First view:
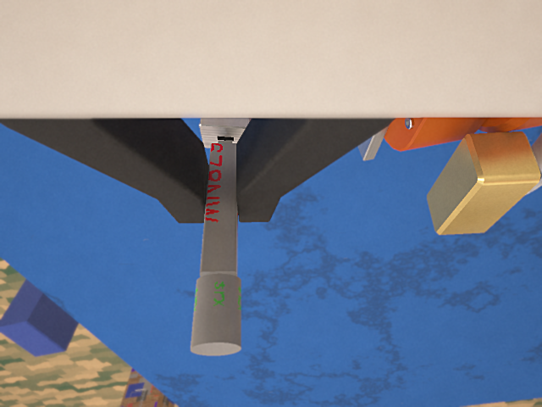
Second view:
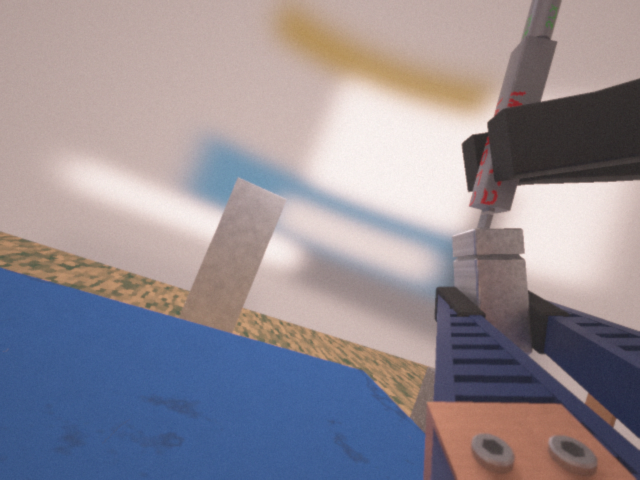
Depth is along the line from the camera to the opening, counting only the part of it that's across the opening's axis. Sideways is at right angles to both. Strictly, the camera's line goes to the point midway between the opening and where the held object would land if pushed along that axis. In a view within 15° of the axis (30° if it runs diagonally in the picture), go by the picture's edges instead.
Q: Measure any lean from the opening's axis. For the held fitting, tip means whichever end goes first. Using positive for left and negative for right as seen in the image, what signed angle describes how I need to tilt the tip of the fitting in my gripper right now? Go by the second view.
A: -17°

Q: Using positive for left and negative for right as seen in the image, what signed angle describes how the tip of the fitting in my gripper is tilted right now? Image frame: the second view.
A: 17°
